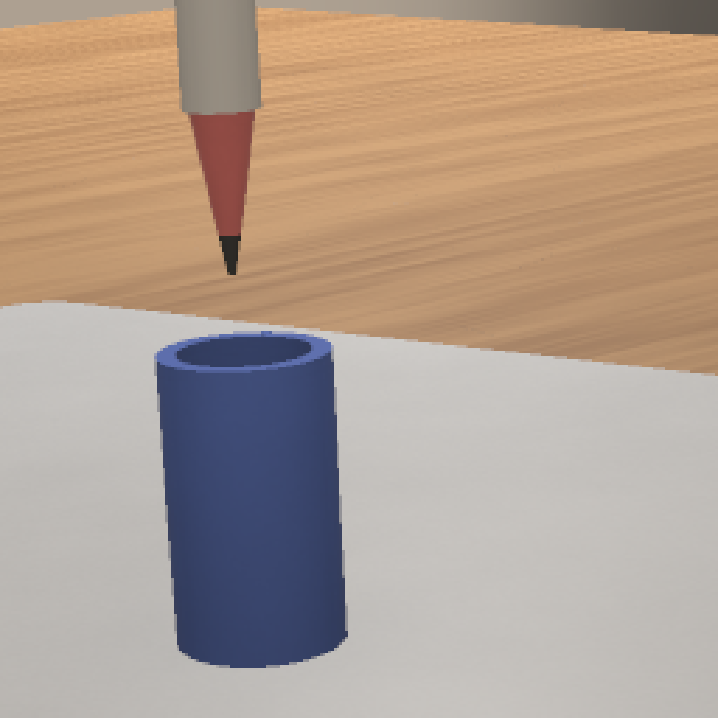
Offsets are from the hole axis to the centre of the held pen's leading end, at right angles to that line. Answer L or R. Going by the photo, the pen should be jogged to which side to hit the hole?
R
